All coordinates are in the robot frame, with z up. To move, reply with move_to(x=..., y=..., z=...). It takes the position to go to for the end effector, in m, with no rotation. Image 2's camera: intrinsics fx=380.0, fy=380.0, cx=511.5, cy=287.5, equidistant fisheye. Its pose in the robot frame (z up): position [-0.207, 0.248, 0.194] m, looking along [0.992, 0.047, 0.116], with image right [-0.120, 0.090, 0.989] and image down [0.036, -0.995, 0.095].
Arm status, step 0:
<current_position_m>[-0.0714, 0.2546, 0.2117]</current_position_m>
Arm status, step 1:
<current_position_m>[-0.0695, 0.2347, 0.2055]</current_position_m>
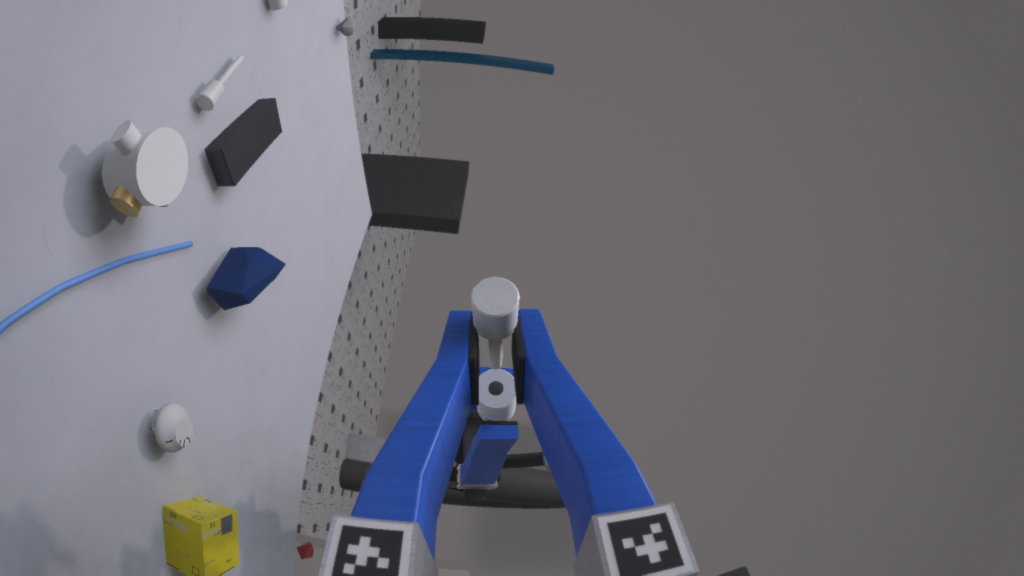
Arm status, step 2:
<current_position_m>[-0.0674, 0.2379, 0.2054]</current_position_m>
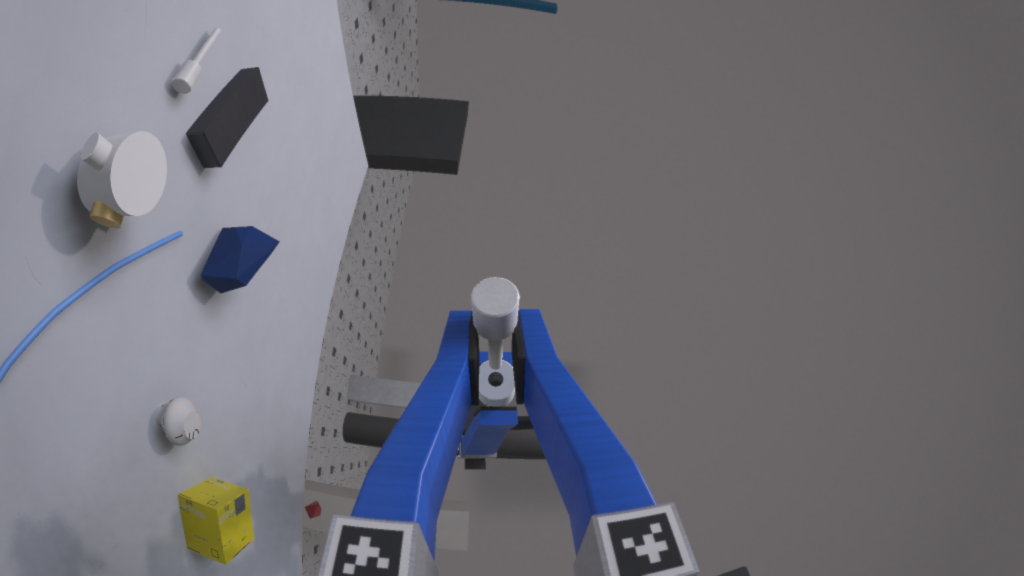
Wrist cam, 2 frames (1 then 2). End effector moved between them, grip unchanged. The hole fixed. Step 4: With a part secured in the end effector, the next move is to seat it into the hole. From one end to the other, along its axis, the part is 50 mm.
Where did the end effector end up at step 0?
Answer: [-0.0714, 0.2546, 0.2117]
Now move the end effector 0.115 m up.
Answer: move_to(x=-0.0674, y=0.2379, z=0.3204)
